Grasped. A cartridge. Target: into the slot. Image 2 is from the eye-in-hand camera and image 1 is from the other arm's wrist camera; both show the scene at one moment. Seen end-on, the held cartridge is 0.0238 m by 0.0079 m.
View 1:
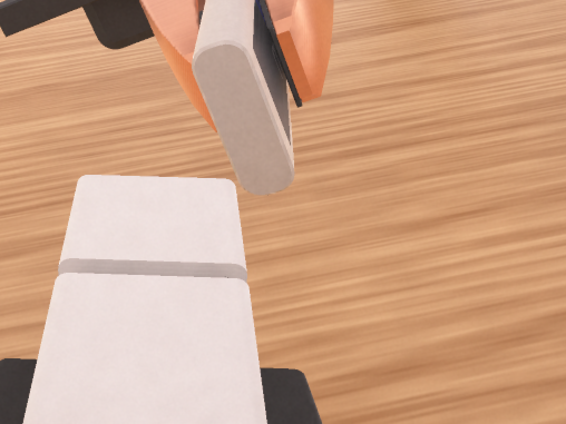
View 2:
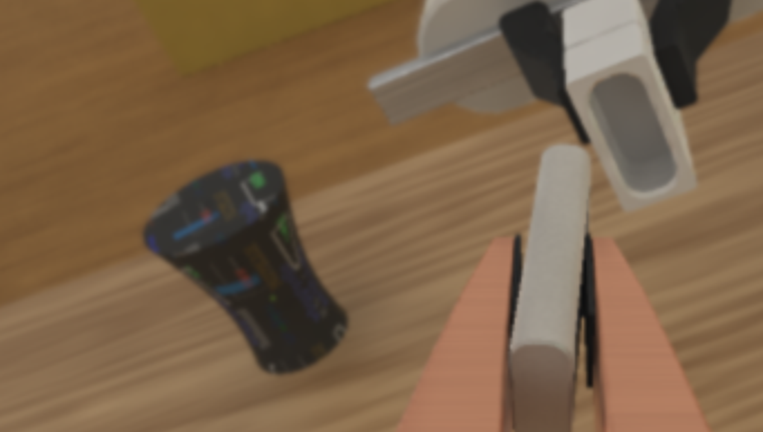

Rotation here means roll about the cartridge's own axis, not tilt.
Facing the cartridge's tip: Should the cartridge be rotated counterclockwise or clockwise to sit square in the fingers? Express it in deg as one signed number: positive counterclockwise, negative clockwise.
0
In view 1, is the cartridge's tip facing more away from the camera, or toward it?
Toward
